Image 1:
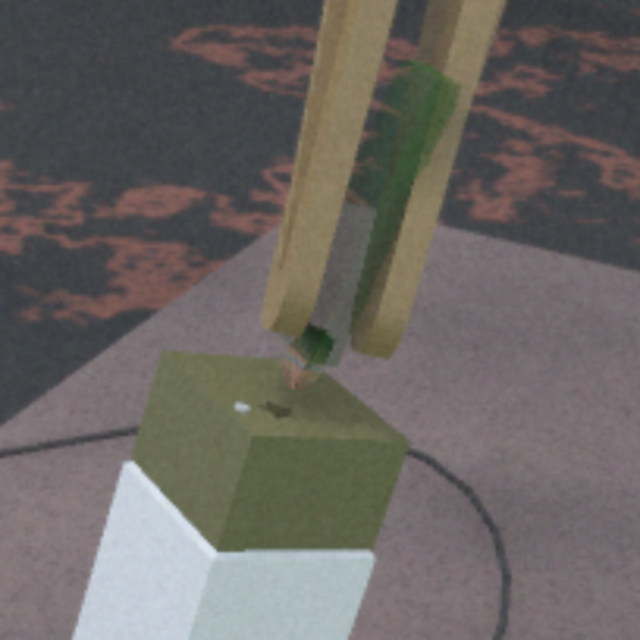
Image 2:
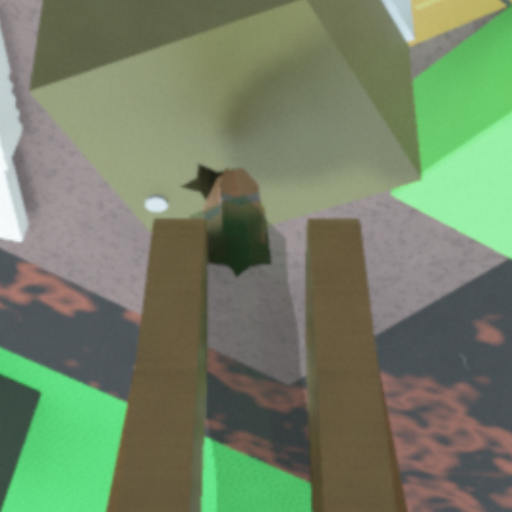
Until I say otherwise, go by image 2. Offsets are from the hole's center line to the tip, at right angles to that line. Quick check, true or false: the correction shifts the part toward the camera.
False
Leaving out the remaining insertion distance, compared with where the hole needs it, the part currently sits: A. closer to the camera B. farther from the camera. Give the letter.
A
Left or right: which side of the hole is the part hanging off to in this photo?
right
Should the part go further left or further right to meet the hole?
left
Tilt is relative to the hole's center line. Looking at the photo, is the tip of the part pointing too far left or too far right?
It's pointing too far left.
